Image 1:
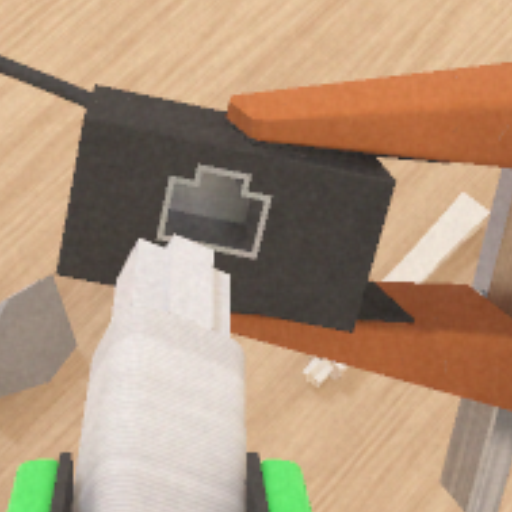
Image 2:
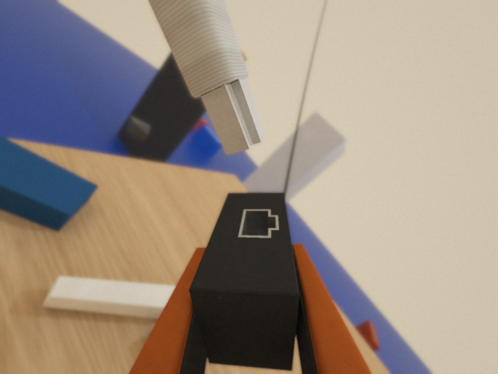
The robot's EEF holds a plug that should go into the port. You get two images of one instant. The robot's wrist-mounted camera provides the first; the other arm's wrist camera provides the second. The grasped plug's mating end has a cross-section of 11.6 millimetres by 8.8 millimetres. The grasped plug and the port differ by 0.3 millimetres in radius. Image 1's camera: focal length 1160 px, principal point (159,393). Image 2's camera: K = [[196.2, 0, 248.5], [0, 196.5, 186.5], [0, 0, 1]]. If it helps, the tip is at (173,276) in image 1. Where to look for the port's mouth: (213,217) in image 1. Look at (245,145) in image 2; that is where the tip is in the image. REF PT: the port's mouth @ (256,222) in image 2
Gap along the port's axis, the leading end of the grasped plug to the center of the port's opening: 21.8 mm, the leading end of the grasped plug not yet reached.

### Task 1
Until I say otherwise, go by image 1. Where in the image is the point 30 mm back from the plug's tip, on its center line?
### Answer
(161,454)
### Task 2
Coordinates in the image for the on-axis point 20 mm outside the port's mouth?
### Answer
(220,260)
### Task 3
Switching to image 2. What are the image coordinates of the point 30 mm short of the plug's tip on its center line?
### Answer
(193,13)
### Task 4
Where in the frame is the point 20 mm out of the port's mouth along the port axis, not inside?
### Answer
(253,156)
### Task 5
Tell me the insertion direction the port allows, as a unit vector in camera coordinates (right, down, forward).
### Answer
[0.05, 0.90, 0.44]
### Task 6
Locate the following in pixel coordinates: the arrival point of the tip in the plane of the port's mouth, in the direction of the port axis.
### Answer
(248,212)
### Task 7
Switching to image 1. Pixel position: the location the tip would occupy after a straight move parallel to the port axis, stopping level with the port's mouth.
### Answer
(171,228)
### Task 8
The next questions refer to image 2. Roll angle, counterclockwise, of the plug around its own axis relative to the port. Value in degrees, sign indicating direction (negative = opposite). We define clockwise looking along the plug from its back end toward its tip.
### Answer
-13.2
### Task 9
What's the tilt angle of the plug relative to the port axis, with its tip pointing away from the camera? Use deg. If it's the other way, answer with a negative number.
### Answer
-1.0
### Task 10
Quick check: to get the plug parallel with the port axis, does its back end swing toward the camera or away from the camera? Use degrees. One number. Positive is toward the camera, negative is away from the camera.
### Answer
1.0
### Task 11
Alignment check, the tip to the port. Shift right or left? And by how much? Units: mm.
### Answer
Right, 2 mm
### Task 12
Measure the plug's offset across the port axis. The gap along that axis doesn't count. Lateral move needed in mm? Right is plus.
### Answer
2 mm
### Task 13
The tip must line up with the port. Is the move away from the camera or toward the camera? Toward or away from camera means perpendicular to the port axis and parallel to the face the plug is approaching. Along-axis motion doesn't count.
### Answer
Toward
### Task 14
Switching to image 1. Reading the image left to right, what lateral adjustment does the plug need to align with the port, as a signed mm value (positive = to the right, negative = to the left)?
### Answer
+6 mm
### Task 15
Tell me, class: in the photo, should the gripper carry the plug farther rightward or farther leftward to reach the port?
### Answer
It should carry it farther rightward.
